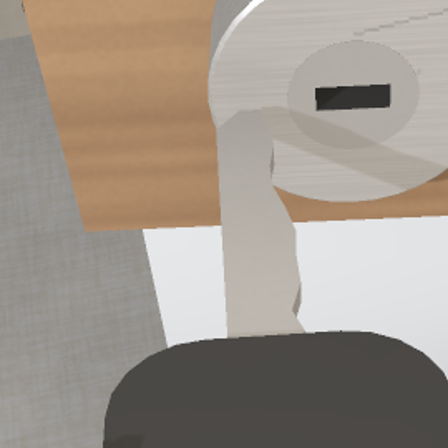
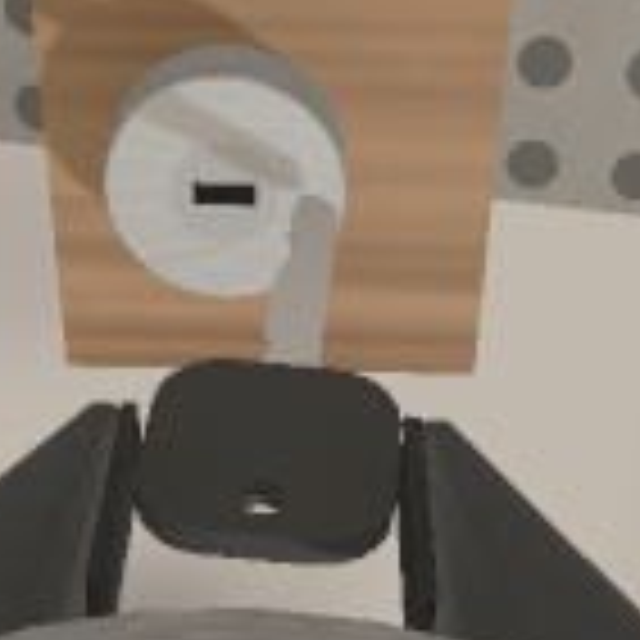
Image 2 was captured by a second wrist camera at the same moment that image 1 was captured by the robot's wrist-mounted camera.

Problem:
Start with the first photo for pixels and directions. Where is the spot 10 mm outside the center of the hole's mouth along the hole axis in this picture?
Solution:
x=359, y=167
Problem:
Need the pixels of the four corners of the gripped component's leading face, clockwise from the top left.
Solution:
x=239, y=110, x=260, y=109, x=260, y=129, x=240, y=130
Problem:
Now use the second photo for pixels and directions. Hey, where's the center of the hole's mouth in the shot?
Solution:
x=224, y=194
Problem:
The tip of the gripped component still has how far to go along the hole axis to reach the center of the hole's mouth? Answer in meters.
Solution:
0.0023 m
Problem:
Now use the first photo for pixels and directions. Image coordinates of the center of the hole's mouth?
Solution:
x=353, y=97
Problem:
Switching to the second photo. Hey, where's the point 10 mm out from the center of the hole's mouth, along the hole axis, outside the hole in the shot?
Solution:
x=219, y=235
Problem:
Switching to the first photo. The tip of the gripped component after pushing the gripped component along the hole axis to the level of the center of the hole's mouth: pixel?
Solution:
x=250, y=105
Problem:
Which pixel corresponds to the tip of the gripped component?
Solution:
x=250, y=119
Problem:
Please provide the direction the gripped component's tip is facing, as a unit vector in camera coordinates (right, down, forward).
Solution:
[-0.07, -0.67, 0.74]
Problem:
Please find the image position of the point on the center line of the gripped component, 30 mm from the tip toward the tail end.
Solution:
x=272, y=341
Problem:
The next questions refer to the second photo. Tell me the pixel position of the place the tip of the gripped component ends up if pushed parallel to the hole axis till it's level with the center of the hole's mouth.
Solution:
x=310, y=193
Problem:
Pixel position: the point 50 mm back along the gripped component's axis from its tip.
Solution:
x=261, y=515
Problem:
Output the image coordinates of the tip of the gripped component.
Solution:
x=310, y=202
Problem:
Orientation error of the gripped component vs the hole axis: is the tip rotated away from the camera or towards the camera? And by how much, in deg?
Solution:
Towards, 6°
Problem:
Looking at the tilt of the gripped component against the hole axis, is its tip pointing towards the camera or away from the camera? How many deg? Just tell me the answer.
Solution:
Towards, 6°
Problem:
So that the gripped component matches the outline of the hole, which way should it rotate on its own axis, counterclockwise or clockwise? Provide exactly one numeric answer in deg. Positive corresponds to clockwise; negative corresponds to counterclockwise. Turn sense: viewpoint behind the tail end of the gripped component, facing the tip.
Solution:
-2
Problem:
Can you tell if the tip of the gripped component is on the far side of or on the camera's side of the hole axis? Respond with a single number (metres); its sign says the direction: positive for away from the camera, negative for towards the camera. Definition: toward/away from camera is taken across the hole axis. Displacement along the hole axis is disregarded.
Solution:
-0.0009
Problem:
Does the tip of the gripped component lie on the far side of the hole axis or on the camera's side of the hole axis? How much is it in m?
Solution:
Camera's side, 0.0009 m
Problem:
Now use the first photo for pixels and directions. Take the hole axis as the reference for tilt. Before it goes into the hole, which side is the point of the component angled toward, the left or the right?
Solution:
It's angled toward the left.
